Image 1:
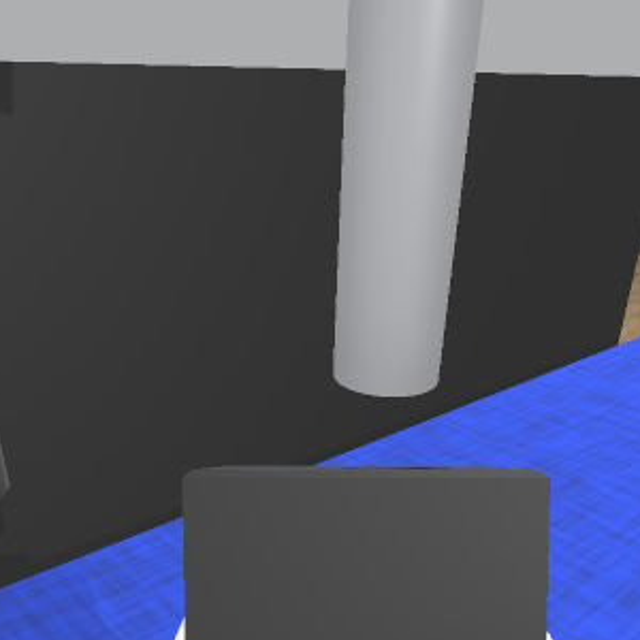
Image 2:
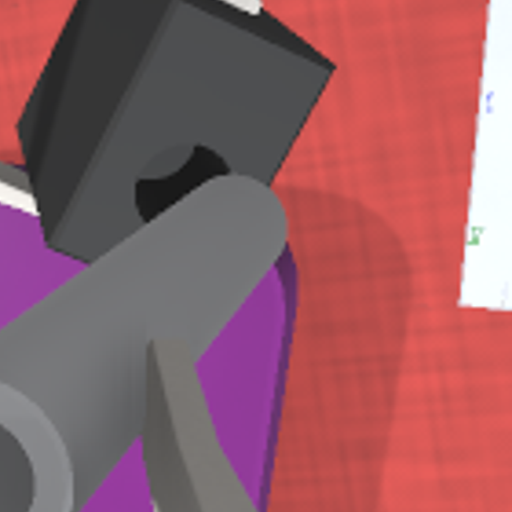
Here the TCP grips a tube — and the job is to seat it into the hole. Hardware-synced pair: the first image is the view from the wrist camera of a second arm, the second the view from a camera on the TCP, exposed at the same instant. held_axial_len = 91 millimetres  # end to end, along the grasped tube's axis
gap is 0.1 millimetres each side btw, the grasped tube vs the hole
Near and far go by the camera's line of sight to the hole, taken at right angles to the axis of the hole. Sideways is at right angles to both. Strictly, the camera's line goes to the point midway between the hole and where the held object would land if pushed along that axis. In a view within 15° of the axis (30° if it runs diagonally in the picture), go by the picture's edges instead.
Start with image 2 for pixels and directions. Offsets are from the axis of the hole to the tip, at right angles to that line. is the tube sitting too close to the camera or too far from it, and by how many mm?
too far from the camera, 3 mm

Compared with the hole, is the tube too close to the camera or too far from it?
Too far

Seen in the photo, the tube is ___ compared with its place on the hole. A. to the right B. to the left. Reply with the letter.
A

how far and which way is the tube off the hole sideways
3 mm right

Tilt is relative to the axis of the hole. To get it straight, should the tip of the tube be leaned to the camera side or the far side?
Lean it 22° to the camera side.

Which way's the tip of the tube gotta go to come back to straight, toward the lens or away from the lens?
Toward

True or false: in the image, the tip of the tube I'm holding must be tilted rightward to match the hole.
False

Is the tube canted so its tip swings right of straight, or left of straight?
Right

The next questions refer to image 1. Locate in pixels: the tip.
[385, 376]

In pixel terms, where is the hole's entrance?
[397, 467]

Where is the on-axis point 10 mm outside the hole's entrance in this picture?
[397, 393]

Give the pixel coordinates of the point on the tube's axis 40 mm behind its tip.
[413, 34]

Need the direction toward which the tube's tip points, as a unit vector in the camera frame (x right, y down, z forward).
[-0.04, 0.85, 0.53]

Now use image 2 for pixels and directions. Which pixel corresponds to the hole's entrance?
[184, 191]

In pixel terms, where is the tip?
[234, 226]

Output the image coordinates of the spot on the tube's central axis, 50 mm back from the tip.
[135, 321]

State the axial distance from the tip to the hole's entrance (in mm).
13 mm

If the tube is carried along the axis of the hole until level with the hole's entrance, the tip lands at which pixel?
[213, 194]

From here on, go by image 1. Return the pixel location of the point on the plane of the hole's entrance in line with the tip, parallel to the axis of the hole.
[385, 467]

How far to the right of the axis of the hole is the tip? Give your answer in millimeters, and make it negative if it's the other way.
-2

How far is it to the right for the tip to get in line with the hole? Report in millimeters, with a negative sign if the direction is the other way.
+2
